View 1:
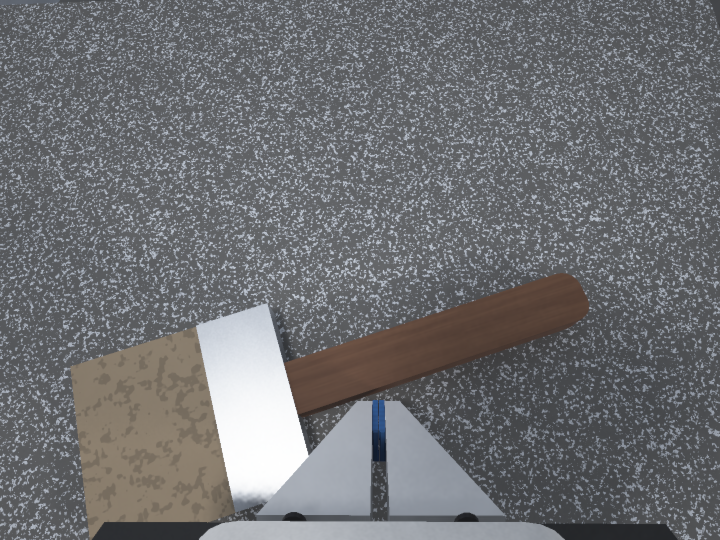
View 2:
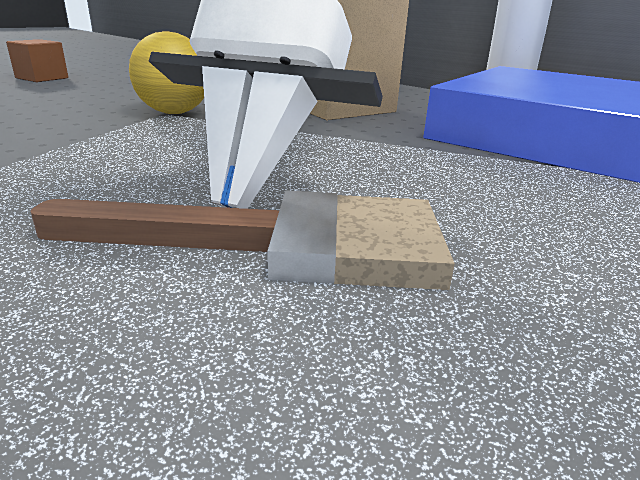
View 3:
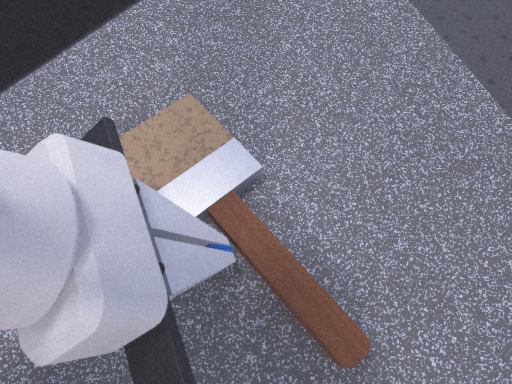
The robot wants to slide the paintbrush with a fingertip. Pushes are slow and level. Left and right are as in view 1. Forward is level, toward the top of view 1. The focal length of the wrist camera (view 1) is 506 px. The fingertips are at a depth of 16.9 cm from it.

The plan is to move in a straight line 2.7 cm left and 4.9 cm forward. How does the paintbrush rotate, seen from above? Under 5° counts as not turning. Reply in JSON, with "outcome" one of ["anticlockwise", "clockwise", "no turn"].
{"outcome": "anticlockwise"}
